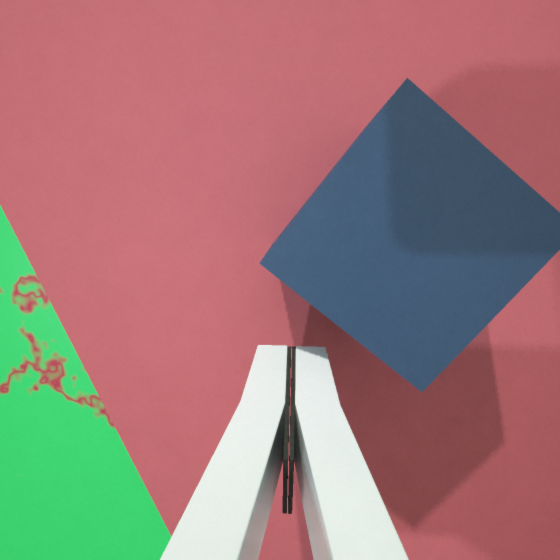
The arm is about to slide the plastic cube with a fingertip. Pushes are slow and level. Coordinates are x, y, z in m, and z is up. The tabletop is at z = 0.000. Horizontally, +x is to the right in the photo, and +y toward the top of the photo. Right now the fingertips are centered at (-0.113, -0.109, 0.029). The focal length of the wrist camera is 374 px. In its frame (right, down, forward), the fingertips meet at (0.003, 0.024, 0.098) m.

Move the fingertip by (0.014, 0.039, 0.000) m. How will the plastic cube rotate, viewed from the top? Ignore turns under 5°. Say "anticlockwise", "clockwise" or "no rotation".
clockwise

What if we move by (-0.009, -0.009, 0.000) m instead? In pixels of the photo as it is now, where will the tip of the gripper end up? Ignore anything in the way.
(256, 404)

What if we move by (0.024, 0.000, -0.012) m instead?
(374, 356)

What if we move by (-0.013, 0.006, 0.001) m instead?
(241, 353)

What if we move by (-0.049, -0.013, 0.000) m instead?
(112, 413)

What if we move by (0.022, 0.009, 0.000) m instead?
(376, 340)
